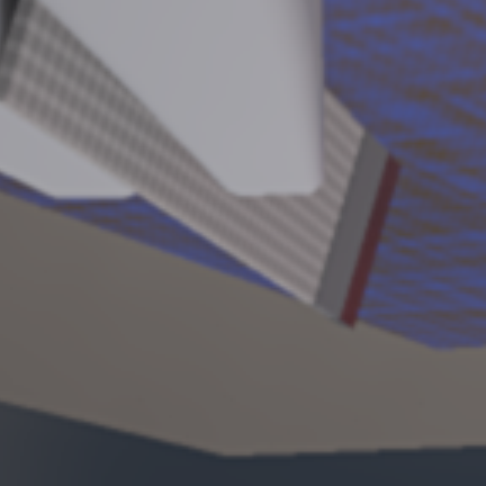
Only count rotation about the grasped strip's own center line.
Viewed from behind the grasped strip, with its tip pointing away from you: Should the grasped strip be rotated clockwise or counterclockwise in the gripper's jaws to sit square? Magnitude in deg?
Counterclockwise, 18°
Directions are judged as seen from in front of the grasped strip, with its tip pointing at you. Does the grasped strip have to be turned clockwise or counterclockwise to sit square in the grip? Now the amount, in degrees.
Clockwise, 18°
